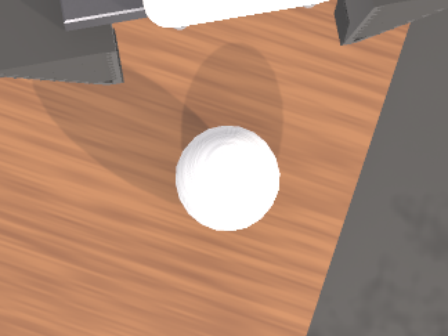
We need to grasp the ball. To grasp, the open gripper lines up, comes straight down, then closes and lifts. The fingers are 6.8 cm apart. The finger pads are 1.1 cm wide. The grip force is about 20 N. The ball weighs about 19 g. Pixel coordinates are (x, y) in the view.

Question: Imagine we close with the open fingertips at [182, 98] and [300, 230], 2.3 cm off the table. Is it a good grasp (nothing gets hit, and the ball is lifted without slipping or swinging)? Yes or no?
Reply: Yes
